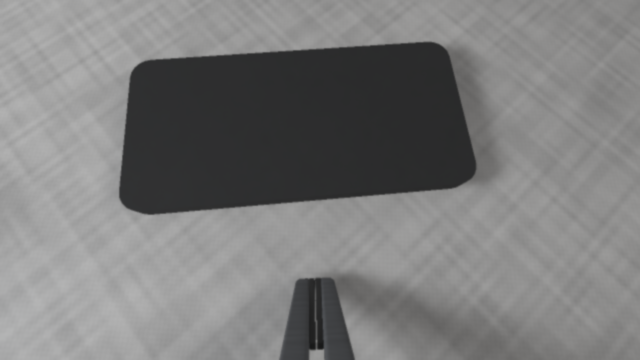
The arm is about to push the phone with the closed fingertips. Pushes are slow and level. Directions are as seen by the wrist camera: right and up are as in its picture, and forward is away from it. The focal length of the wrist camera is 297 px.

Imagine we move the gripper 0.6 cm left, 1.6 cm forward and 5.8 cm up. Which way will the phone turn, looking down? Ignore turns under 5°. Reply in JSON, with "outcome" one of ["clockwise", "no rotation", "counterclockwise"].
{"outcome": "no rotation"}

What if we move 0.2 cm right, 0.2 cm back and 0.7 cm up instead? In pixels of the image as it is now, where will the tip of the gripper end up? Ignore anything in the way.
(319, 265)

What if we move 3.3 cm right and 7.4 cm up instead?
(393, 106)
